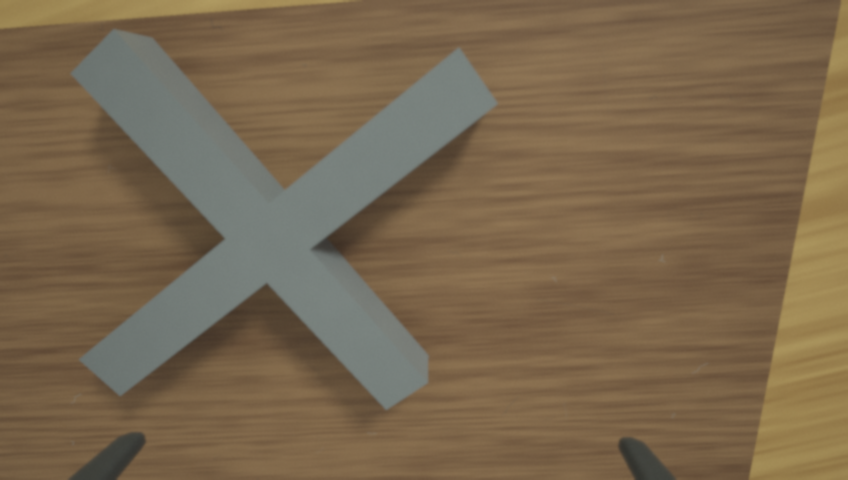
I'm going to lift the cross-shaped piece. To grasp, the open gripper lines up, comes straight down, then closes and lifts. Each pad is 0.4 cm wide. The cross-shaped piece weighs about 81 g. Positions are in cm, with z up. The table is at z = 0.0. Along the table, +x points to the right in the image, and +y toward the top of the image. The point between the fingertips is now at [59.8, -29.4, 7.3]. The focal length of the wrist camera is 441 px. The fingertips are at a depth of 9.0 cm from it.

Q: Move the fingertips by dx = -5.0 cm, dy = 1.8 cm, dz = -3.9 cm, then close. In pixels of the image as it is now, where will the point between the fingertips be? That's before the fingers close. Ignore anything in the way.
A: [214, 285]

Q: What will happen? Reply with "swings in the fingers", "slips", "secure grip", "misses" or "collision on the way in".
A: misses
